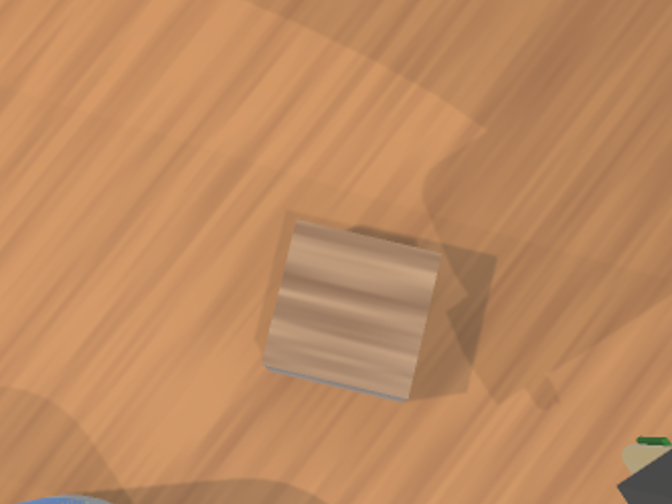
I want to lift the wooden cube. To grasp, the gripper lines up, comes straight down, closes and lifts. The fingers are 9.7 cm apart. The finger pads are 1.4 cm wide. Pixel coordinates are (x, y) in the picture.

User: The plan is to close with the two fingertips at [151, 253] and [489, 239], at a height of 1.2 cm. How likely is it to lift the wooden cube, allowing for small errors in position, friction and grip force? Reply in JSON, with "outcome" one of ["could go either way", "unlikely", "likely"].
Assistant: {"outcome": "could go either way"}
